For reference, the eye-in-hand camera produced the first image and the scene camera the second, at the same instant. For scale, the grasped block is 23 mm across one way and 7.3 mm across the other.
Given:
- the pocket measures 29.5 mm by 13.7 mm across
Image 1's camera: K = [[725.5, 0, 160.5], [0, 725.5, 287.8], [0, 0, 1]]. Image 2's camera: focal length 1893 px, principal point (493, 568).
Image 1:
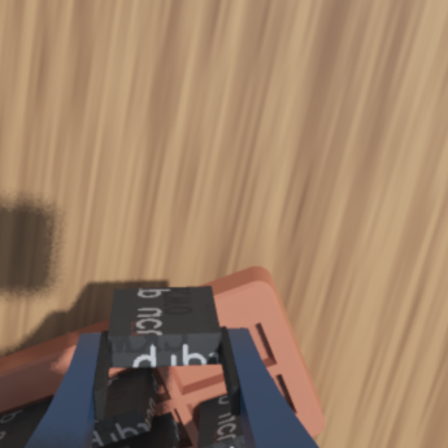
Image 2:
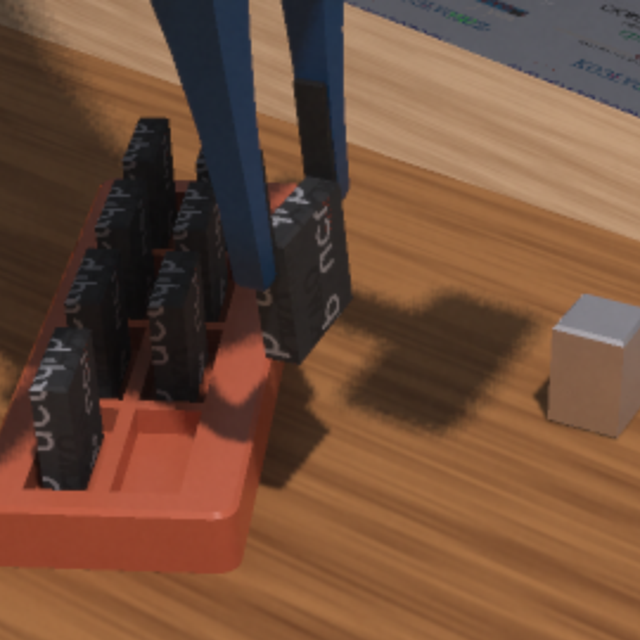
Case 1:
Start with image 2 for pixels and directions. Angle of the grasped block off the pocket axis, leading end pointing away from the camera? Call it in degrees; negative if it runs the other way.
+4
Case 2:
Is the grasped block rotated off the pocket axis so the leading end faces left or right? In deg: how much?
4° right
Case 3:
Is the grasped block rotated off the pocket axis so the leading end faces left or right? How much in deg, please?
4° right
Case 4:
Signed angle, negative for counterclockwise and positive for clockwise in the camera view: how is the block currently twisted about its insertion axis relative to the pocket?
21°
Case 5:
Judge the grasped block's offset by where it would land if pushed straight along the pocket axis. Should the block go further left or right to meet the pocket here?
left
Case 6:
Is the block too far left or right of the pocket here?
right
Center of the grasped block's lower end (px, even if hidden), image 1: (163, 300)
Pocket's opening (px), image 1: (220, 359)
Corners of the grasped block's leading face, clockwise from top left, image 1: (117, 290), (208, 287), (208, 310), (118, 313)
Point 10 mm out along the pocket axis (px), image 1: (219, 375)
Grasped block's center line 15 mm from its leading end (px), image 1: (164, 326)
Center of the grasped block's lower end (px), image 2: (310, 330)
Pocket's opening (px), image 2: (157, 450)
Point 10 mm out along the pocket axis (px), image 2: (152, 408)
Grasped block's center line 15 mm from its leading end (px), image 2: (301, 265)
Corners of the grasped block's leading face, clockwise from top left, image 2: (321, 297), (348, 303), (298, 365), (271, 359)
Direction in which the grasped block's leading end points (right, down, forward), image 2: [0.04, 0.73, 0.68]
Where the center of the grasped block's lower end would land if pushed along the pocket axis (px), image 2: (315, 450)
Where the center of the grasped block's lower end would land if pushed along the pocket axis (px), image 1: (172, 263)
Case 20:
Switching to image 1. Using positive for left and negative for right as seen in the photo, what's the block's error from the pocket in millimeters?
+16.6 mm
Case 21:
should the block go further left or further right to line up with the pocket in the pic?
further right
